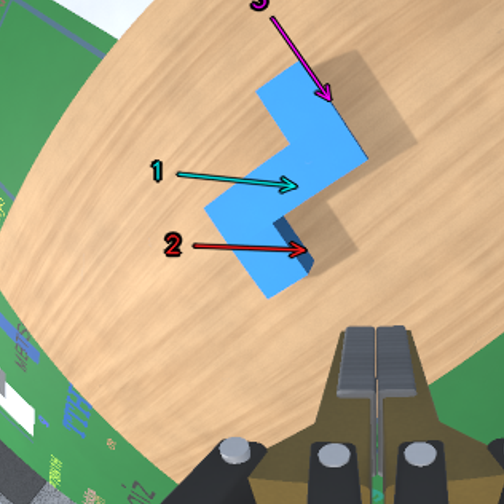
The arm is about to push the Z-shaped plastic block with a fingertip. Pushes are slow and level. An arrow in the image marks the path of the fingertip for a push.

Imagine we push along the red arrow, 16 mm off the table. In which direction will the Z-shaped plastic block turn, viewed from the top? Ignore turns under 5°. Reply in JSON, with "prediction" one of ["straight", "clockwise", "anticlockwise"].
{"prediction": "anticlockwise"}
